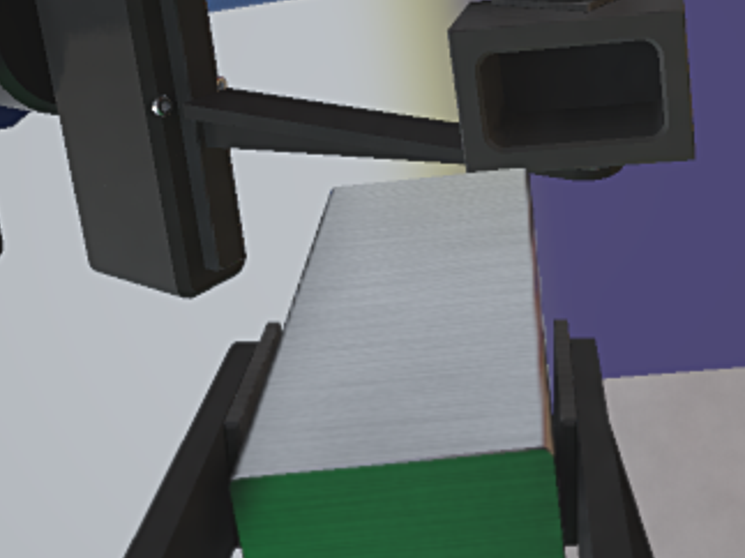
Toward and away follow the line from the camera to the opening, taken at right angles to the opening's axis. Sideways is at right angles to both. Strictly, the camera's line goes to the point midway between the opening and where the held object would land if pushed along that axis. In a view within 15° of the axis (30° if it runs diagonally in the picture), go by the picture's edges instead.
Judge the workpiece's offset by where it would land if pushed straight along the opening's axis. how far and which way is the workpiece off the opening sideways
13.2 mm left
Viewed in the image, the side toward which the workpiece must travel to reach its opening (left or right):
Right
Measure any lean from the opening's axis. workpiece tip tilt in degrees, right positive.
-8
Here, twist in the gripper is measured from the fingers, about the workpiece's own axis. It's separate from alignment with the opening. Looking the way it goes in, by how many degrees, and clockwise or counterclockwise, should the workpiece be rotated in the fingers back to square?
It should be rotated 5° clockwise back to square.
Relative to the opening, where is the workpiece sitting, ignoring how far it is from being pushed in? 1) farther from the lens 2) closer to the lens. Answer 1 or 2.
1
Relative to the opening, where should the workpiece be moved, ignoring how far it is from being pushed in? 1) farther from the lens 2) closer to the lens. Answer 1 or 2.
2
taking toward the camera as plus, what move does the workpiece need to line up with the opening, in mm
+10.4 mm
